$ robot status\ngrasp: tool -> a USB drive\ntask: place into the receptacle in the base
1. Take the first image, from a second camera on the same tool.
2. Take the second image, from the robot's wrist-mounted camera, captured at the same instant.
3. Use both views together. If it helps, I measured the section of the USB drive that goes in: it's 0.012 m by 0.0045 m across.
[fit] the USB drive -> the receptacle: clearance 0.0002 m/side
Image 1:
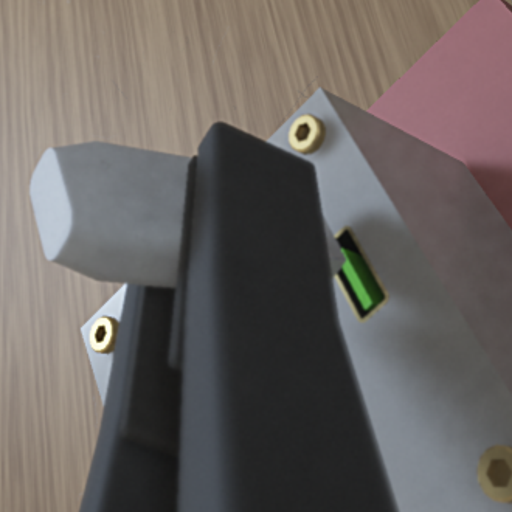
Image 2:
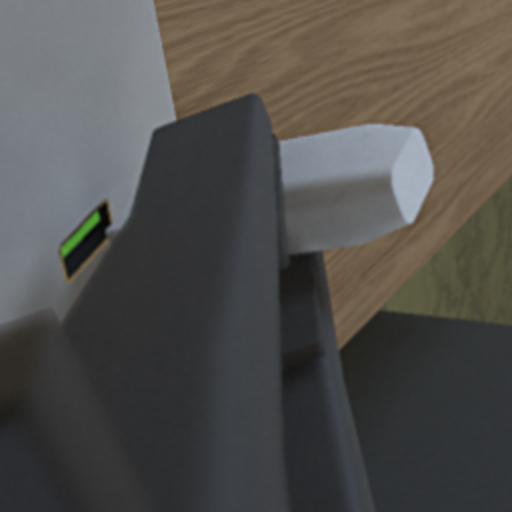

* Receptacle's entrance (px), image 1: (354, 273)
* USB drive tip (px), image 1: (322, 238)
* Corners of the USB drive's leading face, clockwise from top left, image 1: (313, 195), (348, 260), (330, 283), (297, 217)
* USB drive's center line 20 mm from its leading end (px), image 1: (200, 222)
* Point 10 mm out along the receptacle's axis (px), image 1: (308, 257)
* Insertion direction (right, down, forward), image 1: [0.67, 0.35, 0.66]
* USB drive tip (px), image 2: (130, 222)
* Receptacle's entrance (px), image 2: (87, 240)
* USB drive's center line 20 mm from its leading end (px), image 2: (260, 200)
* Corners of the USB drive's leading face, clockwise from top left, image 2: (142, 185), (155, 213), (117, 261), (103, 232)
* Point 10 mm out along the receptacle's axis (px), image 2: (154, 246)
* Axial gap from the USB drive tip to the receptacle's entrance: 3.8 mm
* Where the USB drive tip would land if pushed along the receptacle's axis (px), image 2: (105, 220)
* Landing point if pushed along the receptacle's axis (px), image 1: (338, 244)

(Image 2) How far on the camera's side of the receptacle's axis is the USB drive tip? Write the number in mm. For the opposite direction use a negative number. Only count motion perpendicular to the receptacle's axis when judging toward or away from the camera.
-4.2

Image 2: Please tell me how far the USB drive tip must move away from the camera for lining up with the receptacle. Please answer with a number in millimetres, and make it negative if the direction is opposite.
-4.2

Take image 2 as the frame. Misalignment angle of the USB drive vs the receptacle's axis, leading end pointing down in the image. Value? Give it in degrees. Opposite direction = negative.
+12

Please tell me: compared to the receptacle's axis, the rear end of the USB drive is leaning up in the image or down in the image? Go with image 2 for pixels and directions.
Up

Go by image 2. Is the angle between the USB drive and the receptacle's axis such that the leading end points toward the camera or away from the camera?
Away

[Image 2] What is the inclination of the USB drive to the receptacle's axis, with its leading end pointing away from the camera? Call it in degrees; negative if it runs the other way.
+6

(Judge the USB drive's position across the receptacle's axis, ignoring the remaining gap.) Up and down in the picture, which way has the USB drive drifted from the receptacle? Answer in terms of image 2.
Up

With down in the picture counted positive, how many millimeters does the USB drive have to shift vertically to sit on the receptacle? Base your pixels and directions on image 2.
2.8 mm

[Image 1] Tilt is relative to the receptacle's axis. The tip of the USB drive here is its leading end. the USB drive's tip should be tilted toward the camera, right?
no

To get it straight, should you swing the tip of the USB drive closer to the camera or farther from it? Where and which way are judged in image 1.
farther

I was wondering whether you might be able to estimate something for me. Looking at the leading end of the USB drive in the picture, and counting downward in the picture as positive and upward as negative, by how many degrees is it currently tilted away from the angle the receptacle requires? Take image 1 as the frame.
-10°
